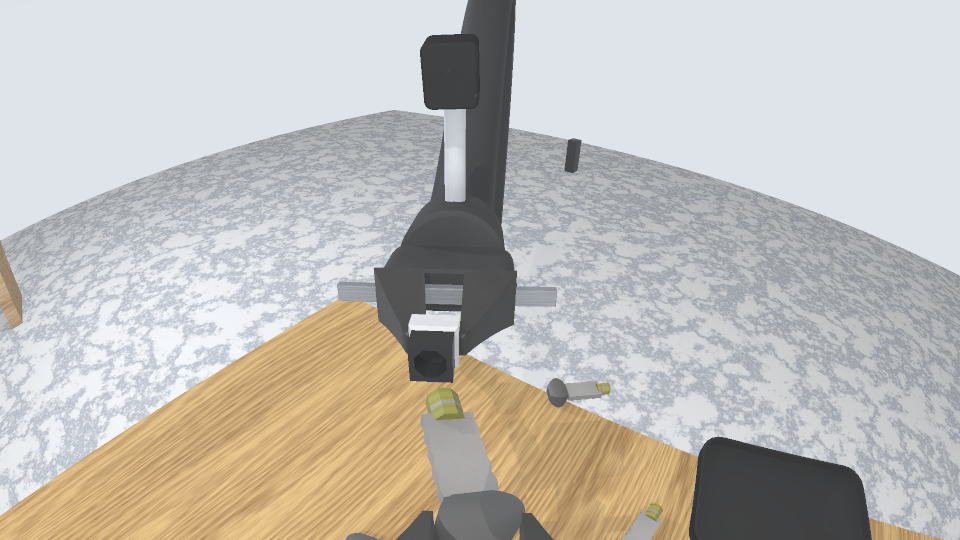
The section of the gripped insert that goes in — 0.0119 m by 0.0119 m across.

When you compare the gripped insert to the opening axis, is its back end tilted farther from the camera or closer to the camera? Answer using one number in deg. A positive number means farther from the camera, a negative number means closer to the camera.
6

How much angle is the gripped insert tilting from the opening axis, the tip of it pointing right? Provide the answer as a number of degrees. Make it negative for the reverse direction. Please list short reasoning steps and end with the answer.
Tip at (441, 397)
50 mm back along its center line: (474, 511)
If it were straight, that would be at (427, 502)
The difference has a component of 49.4 px right
At about 3.33 px/mm, that's 49.4 / 3.33 = 14.8 mm
Its back end leans asin(14.8 / 50) = 17° that way, so its tip points left
Answer: -17

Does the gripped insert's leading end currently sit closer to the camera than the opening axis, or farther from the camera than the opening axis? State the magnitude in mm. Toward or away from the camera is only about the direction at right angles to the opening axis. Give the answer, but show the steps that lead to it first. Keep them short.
Tip at (441, 397), opening at (430, 364)
Gap along the axis ≈ 12.6 mm
Pushed straight in, it lands at (444, 378)
Its miss has a component of 11.3 px farther from the camera
Scale that way ≈ 1.97 px/mm
Offset = 11.3 / 1.97 = 5.7 mm
Answer: 5.7 mm farther

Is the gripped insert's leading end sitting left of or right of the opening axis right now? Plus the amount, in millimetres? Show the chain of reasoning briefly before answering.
Tip at (441, 397), opening at (430, 364)
Gap along the axis ≈ 12.6 mm
Pushed straight in, it lands at (444, 378)
Its miss has a component of 15.9 px right
Scale that way ≈ 2.48 px/mm
Offset = 15.9 / 2.48 = 6.4 mm
Answer: 6.4 mm right

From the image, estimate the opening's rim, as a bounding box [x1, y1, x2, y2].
[414, 350, 446, 377]

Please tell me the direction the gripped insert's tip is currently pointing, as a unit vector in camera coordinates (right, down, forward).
[-0.26, -0.50, 0.82]
